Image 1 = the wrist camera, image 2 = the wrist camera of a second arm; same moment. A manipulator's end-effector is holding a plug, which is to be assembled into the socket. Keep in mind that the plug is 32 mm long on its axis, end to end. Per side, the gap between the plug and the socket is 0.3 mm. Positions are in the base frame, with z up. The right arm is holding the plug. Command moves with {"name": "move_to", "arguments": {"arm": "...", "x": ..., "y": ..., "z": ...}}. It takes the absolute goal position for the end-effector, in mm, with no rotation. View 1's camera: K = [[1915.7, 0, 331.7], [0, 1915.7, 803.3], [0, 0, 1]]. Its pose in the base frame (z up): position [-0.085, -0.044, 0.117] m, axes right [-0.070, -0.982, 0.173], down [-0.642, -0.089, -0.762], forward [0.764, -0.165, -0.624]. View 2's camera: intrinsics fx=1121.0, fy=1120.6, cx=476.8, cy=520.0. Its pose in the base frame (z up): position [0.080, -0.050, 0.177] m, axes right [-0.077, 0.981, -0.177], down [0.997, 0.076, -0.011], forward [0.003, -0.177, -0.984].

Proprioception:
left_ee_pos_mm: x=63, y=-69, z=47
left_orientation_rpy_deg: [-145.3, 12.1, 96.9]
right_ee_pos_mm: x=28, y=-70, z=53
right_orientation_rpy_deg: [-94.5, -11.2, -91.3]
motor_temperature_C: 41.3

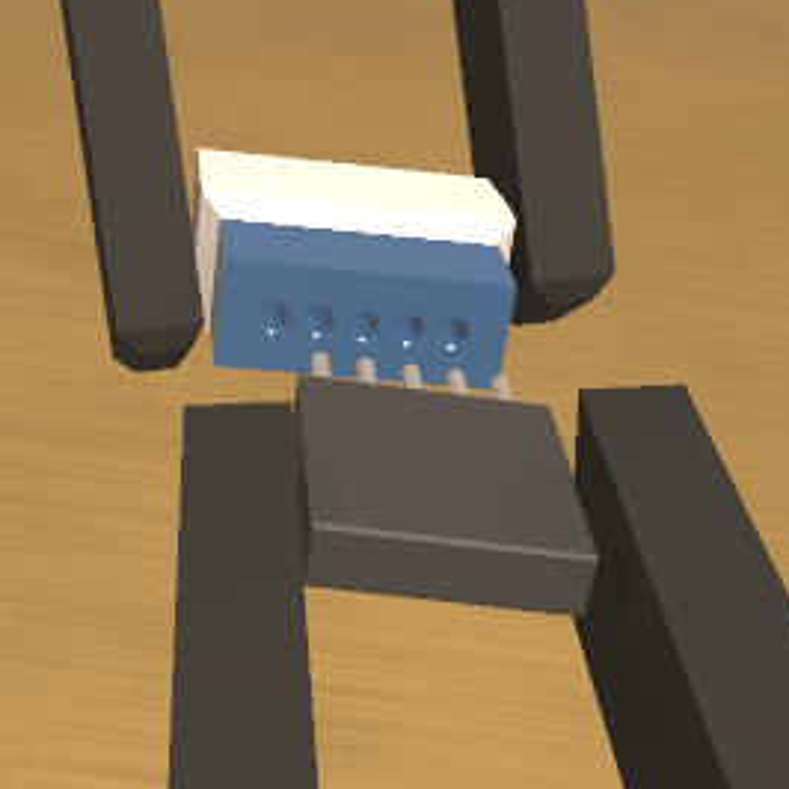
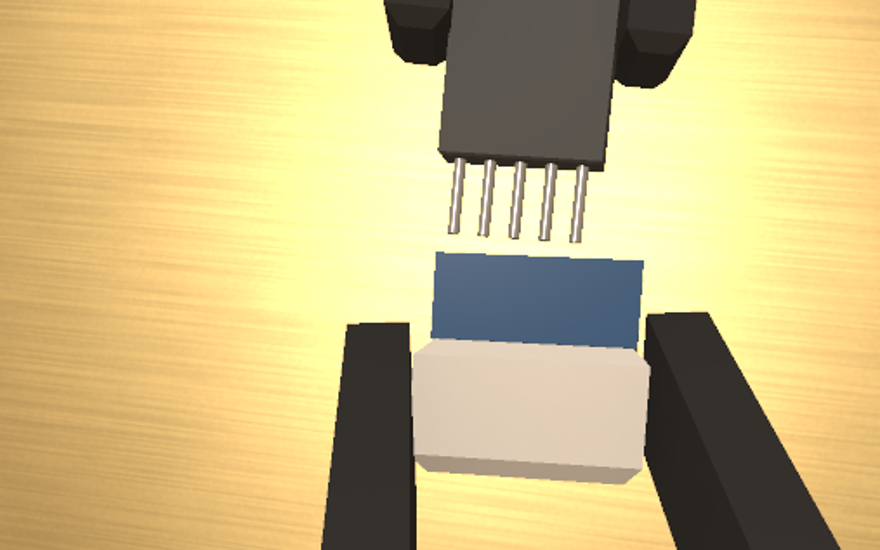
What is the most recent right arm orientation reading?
[-94.5, -11.2, -91.3]
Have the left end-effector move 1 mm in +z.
{"name": "move_to", "arguments": {"arm": "left", "x": 63, "y": -69, "z": 48}}
